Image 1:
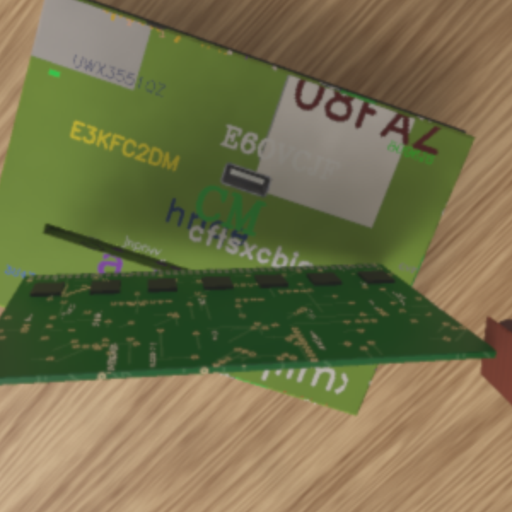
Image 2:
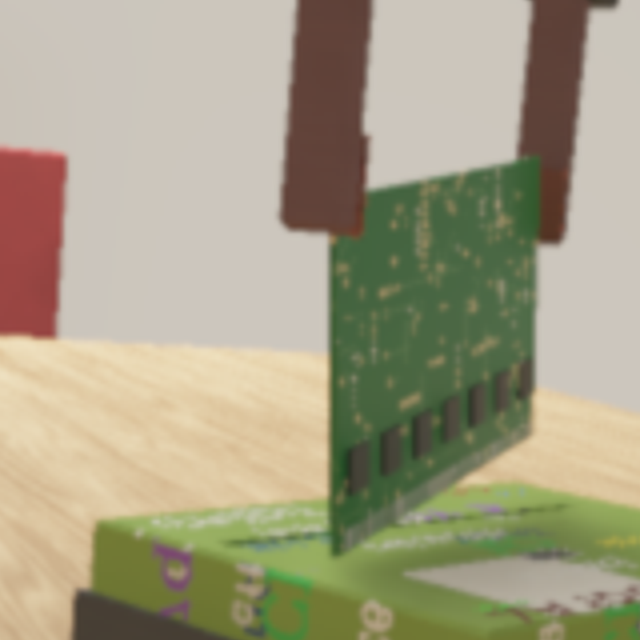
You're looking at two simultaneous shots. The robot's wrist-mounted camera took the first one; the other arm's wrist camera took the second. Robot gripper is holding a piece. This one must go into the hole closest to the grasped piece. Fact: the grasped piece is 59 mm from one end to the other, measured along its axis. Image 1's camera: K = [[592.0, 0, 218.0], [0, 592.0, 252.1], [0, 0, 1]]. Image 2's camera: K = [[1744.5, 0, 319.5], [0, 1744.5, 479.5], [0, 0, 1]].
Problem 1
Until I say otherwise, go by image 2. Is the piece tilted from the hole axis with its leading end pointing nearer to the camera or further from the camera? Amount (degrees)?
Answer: further, 6°
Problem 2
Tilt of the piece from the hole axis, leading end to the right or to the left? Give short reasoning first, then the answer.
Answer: Leading end at (444, 489)
50 mm back along its center line: (447, 223)
If it were straight, that would be at (470, 223)
The difference has a component of 22.8 px to the left
At about 5.47 px/mm, that's 22.8 / 5.47 = 4.2 mm
Its rear end leans asin(4.2 / 50) = 5° that way, so its leading end points to the right
So: right
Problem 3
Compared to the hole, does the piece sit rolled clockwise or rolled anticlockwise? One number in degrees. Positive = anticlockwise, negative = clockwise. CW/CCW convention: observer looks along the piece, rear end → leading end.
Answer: 18
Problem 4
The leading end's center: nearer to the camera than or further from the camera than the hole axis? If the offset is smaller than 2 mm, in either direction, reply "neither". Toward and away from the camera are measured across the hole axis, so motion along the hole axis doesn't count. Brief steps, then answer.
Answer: Image 2: leading end at (444, 489), hole at (416, 523)
Image 1: leading end at (209, 271), hole at (211, 281)
Let g be the gap along the axis, d the offset away from image 2's camera, and s the offset to the right in image 2
s ≈ 4.8 mm
In image 2 it looks 6.9 mm out along the axis: 0.98 g + 0.18 d = 6.9
In image 1 it looks -0.8 mm across the axis (right is positive): -0.92 d - 0.4 s = -0.8
Solving: g = 7.3 mm, d = -1.2 mm
So: neither
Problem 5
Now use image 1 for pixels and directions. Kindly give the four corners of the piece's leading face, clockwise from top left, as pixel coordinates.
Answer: (35, 274), (371, 263), (371, 268), (35, 280)
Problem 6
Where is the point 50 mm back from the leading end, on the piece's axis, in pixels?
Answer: (236, 347)
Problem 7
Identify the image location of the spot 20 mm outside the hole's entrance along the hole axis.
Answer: (210, 303)
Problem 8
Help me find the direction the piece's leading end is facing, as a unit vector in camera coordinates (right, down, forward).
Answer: [-0.12, -0.27, 0.96]
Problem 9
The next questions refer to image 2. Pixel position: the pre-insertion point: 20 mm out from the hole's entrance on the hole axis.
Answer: (426, 419)
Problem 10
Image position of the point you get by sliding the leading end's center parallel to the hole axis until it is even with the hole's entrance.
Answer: (441, 526)
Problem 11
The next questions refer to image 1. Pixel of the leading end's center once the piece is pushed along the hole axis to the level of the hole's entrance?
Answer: (209, 265)
